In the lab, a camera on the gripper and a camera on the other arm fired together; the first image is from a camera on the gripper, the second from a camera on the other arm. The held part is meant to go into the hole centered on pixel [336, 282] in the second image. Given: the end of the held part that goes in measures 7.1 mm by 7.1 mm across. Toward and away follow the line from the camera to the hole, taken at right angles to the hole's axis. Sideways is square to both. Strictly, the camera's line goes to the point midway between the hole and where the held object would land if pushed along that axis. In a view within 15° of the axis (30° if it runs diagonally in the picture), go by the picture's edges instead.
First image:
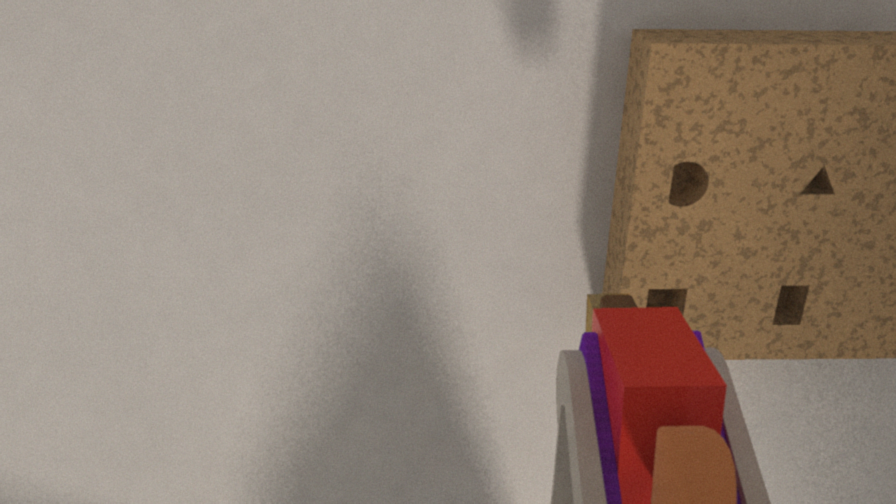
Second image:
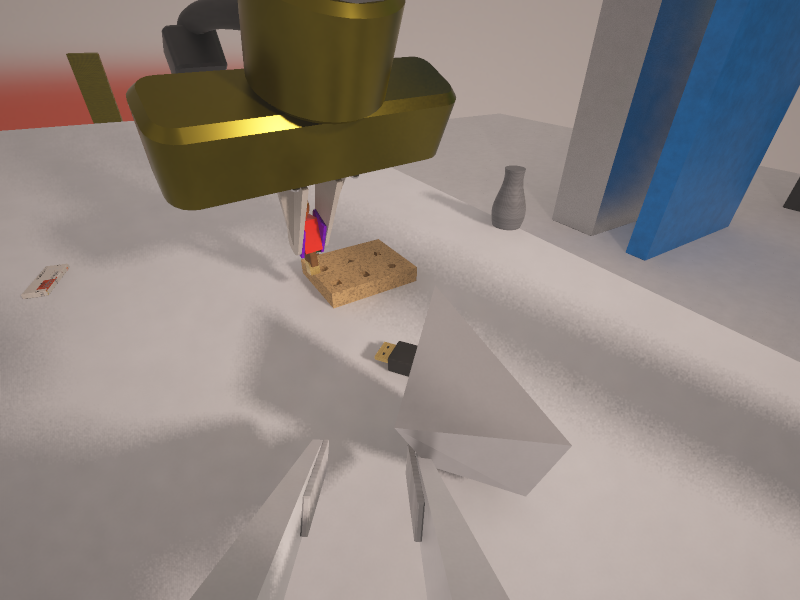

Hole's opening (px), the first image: [665, 306]
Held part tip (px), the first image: [606, 311]
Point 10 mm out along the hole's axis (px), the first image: [681, 334]
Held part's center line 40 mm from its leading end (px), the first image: [666, 452]
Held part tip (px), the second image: [314, 272]
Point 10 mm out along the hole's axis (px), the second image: [334, 270]
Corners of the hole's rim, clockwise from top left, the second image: [329, 281], [338, 279], [342, 283], [333, 286]
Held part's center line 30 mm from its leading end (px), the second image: [305, 232]
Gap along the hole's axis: 10.1 mm
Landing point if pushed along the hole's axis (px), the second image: [315, 284]
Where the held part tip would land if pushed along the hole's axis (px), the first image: [594, 283]
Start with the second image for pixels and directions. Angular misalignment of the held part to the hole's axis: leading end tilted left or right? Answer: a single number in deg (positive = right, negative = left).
4
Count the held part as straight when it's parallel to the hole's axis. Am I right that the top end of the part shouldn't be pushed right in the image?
No
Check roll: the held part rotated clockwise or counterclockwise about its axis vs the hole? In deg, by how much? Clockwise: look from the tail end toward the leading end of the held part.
Counterclockwise, 2 degrees
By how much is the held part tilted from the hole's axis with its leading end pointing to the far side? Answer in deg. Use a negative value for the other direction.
-4
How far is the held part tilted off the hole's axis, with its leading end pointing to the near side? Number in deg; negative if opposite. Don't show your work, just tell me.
4
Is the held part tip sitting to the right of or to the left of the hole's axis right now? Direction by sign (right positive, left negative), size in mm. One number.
-14.6
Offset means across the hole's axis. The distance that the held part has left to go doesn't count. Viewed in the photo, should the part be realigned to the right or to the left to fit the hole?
Right
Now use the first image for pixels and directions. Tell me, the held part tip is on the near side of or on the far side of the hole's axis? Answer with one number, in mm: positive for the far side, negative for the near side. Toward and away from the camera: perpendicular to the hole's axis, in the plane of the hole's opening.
-10.9
